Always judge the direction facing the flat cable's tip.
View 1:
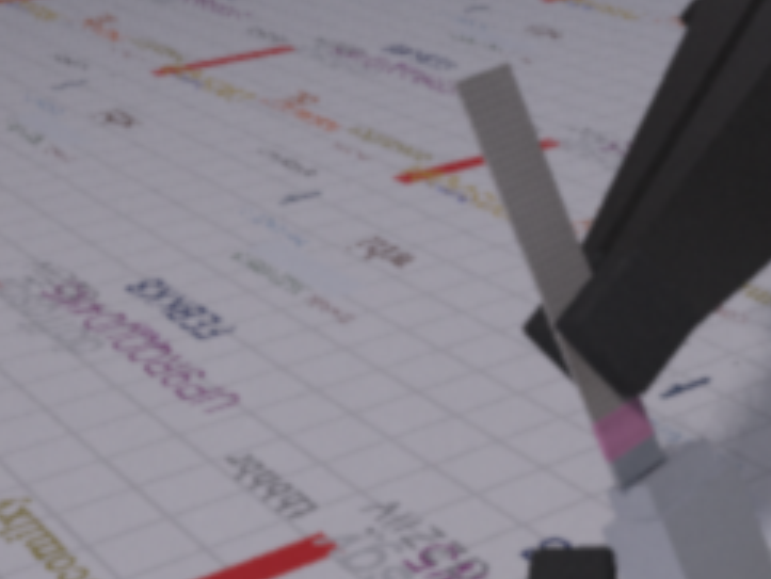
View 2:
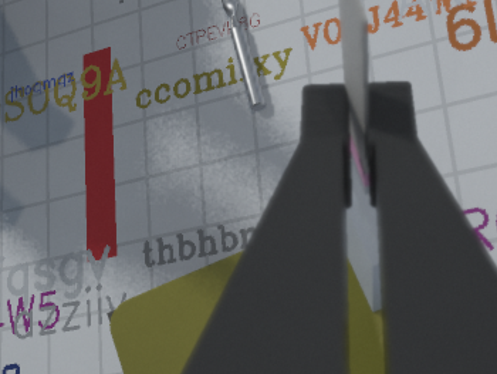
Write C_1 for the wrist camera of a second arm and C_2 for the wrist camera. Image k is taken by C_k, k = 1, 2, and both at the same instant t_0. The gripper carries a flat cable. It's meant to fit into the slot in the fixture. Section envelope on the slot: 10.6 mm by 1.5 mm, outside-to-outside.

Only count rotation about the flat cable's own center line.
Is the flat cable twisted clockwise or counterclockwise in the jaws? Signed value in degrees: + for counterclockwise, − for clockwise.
-17
